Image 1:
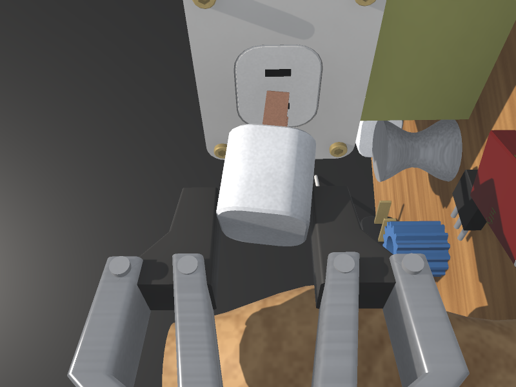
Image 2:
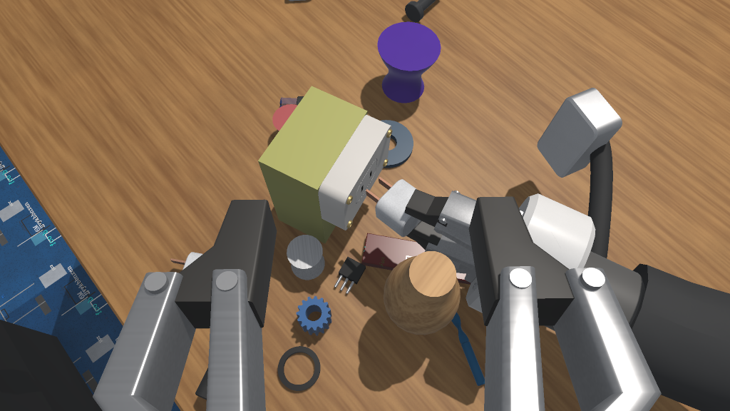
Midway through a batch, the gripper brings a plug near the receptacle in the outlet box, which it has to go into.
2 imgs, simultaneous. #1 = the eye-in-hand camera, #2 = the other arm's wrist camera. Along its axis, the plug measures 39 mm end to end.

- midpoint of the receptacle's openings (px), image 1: [277, 90]
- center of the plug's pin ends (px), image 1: [278, 104]
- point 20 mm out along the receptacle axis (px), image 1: [279, 139]
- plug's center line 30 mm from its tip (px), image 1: [266, 199]
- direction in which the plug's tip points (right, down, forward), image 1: [0.12, -0.92, 0.37]
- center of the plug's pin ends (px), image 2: [372, 185]
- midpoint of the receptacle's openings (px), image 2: [366, 181]
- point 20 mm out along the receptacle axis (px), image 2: [392, 193]
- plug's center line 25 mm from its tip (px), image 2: [400, 206]
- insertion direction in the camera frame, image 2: [-0.89, -0.43, 0.17]
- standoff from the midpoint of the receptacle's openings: 5.2 mm
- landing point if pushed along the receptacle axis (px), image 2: [365, 182]
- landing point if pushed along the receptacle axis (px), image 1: [277, 92]
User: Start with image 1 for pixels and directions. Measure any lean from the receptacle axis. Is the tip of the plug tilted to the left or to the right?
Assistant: The tip is tilted to the right.
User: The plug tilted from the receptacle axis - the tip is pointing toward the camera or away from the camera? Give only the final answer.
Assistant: toward
